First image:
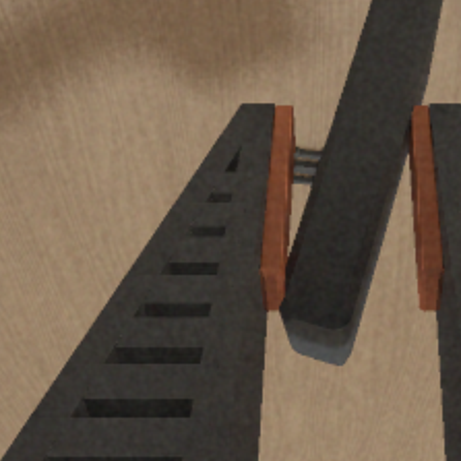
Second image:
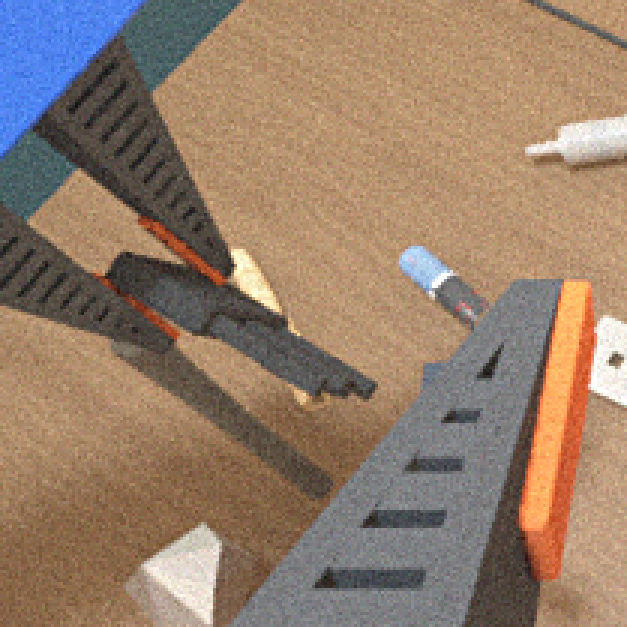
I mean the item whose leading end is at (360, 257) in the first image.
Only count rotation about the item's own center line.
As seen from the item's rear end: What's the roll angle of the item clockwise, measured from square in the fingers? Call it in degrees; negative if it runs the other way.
+16
